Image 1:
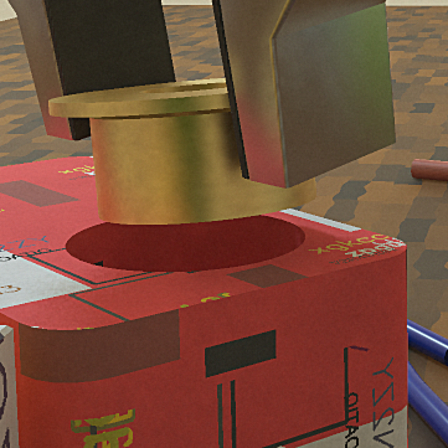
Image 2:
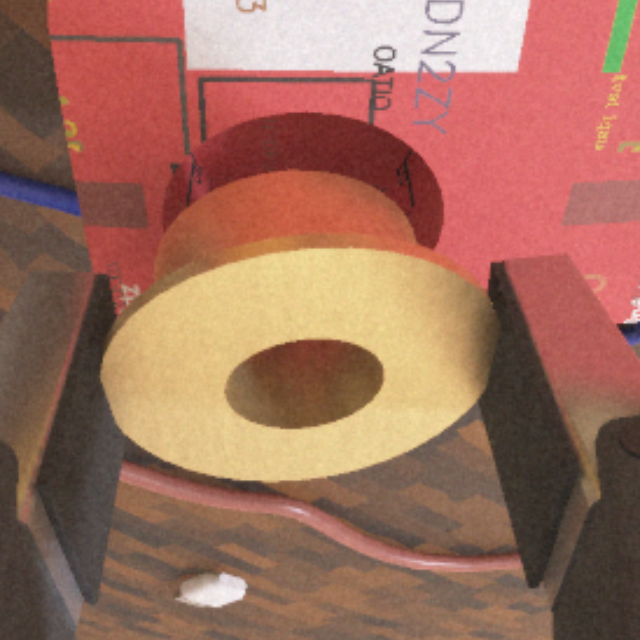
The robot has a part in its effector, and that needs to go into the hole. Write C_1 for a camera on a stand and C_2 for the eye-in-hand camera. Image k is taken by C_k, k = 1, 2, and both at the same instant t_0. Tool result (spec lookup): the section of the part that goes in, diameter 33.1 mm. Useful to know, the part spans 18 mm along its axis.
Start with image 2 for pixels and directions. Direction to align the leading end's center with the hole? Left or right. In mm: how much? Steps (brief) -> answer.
Leading end at (286, 270), hole at (303, 226)
Gap along the axis ≈ 5.2 mm
Pushed straight in, it lands at (286, 241)
Its miss has a component of 16.8 px left
Scale that way ≈ 7.73 px/mm
Offset = 16.8 / 7.73 = 2.2 mm
Answer: 2.2 mm right

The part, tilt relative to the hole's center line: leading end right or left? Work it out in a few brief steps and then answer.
Leading end at (286, 270)
10 mm back along its center line: (296, 331)
If it were straight, that would be at (287, 331)
The difference has a component of 9.3 px right
At about 8.58 px/mm, that's 9.3 / 8.58 = 1.1 mm
Its rear end leans asin(1.1 / 10) = 6° that way, so its leading end points left
Answer: left

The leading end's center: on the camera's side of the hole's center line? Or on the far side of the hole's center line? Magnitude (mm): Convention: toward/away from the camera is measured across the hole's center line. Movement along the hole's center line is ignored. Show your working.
Image 2: leading end at (286, 270), hole at (303, 226)
Image 1: leading end at (208, 205), hole at (186, 238)
Let g be the gap along the axis, d the offset away from image 2's camera, and s the offset to the right in image 2
s ≈ -2.2 mm
In image 2 it looks 5.5 mm out along the axis: 0.7 g + 0.72 d + 0.01 s = 5.5
In image 1 it looks 5.0 mm out along the axis: 0.97 g + 0.14 d + 0.21 s = 5.0
Solving: g = 5.3 mm, d = 2.6 mm
Answer: 2.6 mm to the far side
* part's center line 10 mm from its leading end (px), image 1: (202, 140)
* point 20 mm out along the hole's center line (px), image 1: (182, 109)
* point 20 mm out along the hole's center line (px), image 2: (306, 350)
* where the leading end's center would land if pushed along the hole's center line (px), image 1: (209, 238)

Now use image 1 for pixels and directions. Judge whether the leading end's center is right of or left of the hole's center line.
right

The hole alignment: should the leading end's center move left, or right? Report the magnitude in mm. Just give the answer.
3.5 mm left
